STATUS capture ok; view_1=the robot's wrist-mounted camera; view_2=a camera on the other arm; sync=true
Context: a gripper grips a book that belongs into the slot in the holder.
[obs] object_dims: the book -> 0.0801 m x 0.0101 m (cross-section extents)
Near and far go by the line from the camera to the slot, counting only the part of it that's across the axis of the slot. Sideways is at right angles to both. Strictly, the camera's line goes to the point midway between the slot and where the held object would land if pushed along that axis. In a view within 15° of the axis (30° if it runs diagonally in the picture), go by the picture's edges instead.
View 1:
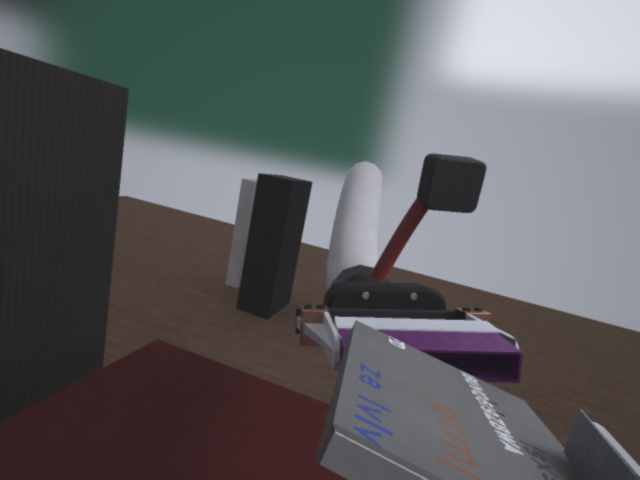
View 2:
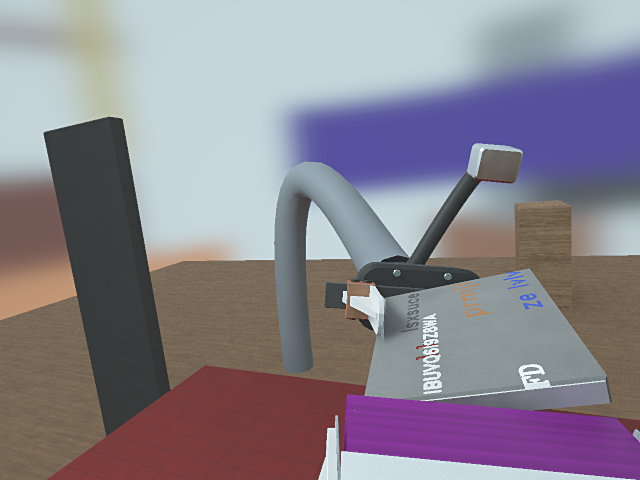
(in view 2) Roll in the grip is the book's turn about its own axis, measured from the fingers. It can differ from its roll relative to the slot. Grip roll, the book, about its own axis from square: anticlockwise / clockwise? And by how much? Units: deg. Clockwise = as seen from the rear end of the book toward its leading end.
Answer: Clockwise, 22°
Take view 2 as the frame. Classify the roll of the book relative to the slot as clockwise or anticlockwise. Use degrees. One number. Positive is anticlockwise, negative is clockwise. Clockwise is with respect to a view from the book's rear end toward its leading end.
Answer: -22
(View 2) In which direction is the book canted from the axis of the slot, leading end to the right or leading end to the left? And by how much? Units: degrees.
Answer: Left, 11°
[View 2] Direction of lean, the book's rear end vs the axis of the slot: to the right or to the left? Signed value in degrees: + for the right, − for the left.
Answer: 11
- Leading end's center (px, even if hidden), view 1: [432, 367]
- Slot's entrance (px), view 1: [432, 365]
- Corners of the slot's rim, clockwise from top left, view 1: [345, 350], [519, 354], [517, 380], [344, 376]
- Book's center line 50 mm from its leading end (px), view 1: [454, 425]
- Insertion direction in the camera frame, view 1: [-0.02, -0.12, 0.99]
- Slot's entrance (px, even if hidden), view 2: [475, 425]
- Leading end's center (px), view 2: [476, 405]
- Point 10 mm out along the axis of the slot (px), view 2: [466, 405]
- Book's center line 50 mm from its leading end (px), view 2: [462, 330]
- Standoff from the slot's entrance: 7.4 mm
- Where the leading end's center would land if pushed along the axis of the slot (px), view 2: [484, 420]
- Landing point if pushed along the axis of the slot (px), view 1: [427, 360]
